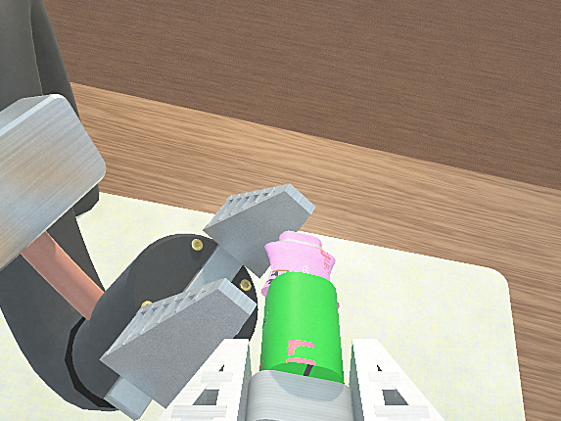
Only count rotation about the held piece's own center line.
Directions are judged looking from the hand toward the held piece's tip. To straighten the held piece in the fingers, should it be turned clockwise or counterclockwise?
Counterclockwise
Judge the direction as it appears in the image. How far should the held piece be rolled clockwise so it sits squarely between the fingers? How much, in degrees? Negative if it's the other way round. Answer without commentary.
-16
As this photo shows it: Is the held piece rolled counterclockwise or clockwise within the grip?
Clockwise
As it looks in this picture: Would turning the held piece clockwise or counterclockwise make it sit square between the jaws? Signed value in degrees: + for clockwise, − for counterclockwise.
-16
